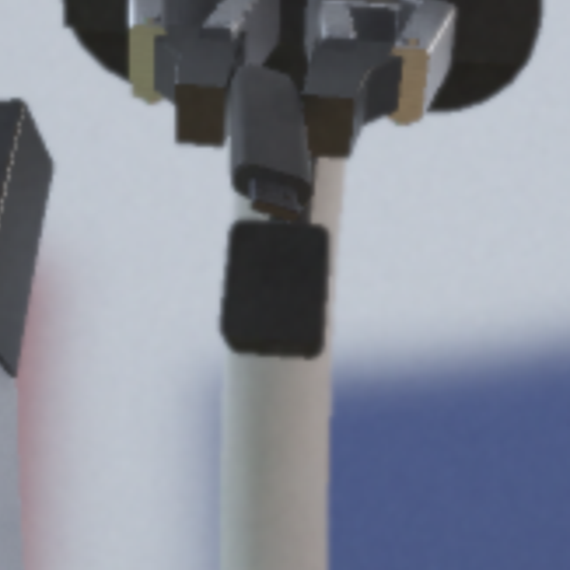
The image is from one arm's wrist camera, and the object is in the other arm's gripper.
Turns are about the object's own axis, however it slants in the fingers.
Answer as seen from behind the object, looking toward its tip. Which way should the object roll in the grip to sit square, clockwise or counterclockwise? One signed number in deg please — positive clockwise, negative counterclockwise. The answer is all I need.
19
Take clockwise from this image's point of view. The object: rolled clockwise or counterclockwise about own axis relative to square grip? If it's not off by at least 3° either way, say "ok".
Clockwise
